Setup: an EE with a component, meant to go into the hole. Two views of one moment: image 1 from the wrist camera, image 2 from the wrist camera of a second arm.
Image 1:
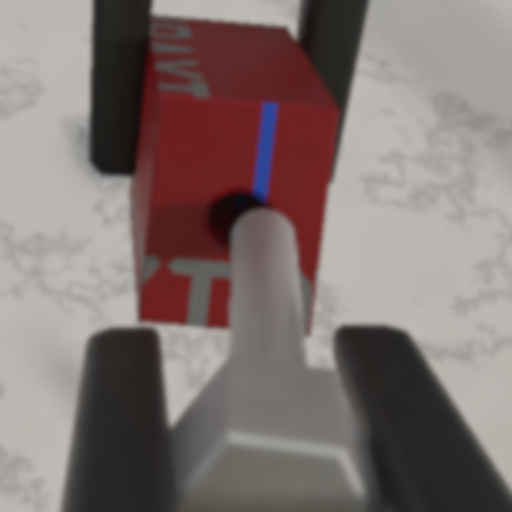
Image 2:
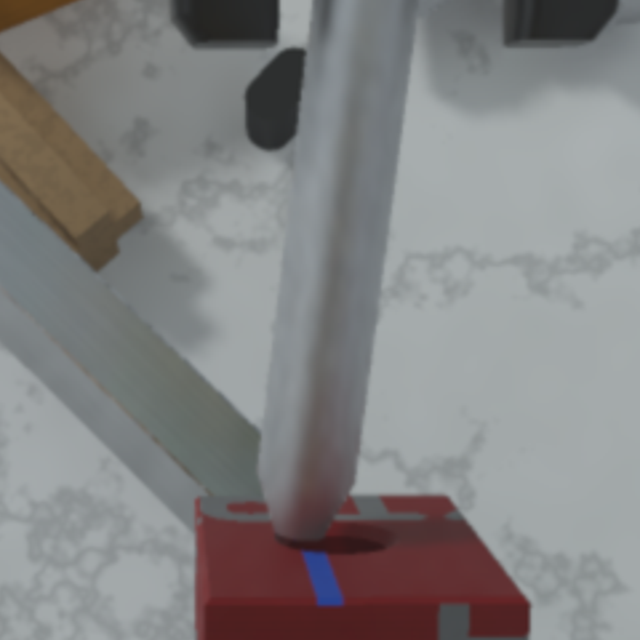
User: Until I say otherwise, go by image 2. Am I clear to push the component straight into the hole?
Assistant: Not yet. Tilt the component's rear end 6° to the left, pivoting on its leading end. Move the component 2.5 mm to the right. Then push it straight in.
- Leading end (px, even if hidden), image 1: [263, 225]
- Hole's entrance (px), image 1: [239, 223]
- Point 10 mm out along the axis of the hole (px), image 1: [249, 259]
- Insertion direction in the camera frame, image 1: [0.01, -0.17, 0.98]
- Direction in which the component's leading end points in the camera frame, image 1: [0.12, -0.17, 0.98]
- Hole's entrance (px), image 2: [336, 537]
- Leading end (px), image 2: [299, 533]
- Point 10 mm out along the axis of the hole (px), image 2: [339, 390]
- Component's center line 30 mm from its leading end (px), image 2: [357, 70]
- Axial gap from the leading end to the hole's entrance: 0.3 mm
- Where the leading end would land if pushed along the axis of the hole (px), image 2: [299, 538]
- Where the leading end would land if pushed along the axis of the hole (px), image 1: [262, 224]
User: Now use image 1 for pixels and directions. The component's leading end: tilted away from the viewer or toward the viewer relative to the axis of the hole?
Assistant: Away
